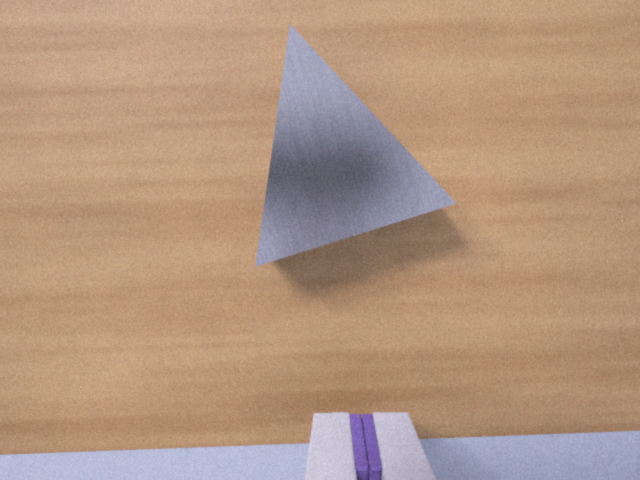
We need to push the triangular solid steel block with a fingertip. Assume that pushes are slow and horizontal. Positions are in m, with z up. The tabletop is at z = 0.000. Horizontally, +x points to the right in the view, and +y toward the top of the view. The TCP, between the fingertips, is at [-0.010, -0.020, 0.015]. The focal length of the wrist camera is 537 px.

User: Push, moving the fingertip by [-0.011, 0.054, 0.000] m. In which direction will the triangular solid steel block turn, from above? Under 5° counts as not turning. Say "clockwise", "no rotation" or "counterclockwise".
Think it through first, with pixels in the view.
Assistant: The push goes from [360, 443] to [310, 194].
In the view, it goes mostly up.
The center of mass is at [332, 167].
The push's line passes left of the center of mass.
Pushing up, left of the center of mass, turns it clockwise.
Answer: clockwise
